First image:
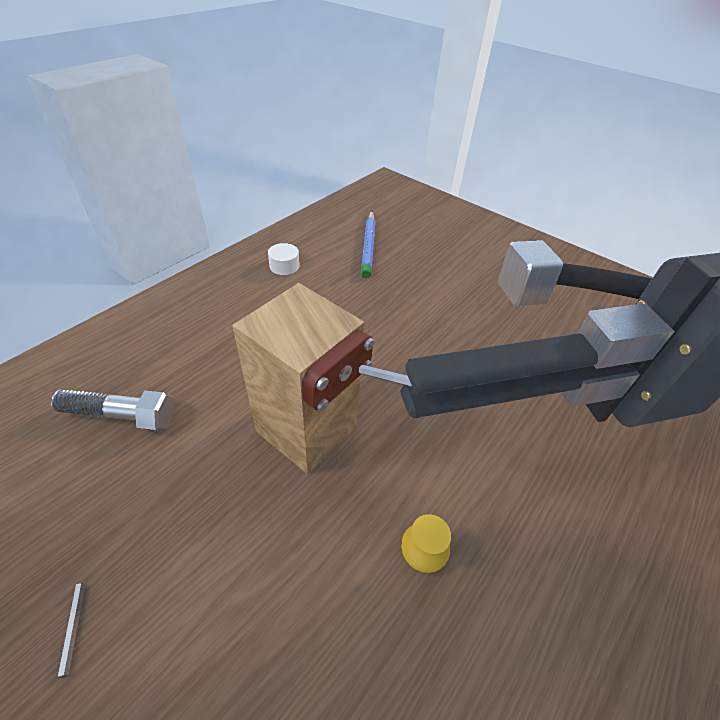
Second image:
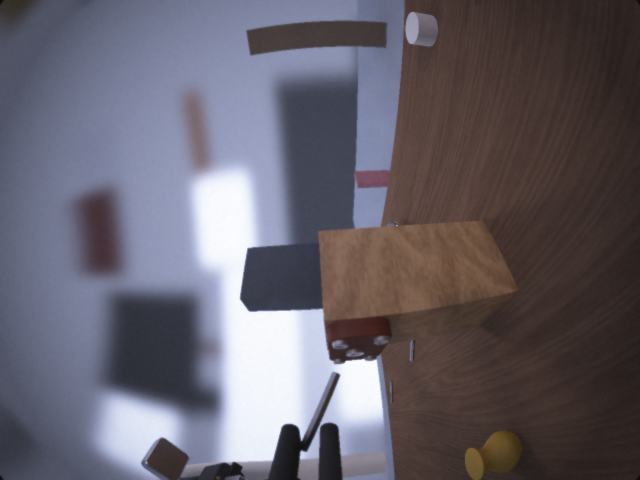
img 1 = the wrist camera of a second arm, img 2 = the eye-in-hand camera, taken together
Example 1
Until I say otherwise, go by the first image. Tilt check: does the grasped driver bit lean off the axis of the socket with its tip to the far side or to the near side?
far side

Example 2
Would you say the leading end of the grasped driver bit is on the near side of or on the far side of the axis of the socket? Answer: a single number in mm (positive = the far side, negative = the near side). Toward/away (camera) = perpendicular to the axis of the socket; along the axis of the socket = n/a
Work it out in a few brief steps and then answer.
The first image: tip at (361, 369), socket at (346, 374)
The second image: tip at (336, 373), socket at (355, 354)
Let g be the gap along the axis, d the offset away from the first image's camera, and s the offset downward in the first image
s ≈ -6.2 mm
In the first image it looks 4.9 mm out along the axis: 0.91 g + 0.41 d + 0.01 s = 4.9
In the second image it looks -9.7 mm across the axis (right is positive): 0.88 d + 0.48 s = -9.7
Solving: g = 8.9 mm, d = -7.6 mm
Answer: -7.6

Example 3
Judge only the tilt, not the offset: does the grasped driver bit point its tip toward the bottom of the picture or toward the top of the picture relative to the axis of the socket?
down

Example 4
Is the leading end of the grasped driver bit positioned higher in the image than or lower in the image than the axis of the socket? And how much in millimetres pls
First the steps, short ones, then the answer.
Tip at (361, 369), socket at (346, 374)
Gap along the axis ≈ 8.8 mm
Pushed straight in, it lands at (348, 360)
Its miss has a component of 11.9 px toward the top of the picture
Scale that way ≈ 1.92 px/mm
Offset = 11.9 / 1.92 = 6.2 mm
Answer: higher, 6.2 mm
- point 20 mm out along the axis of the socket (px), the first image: (376, 394)
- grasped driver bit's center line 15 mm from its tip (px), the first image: (383, 375)
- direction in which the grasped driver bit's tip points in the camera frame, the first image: [-0.72, -0.17, 0.67]
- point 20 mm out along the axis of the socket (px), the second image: (359, 393)
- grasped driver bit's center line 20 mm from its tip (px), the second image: (320, 410)
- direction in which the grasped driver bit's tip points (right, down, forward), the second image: [0.38, -0.72, 0.58]
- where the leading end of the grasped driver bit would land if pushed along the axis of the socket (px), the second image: (335, 355)

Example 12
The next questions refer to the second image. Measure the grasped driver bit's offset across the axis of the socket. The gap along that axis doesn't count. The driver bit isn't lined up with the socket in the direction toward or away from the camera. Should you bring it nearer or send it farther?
Farther
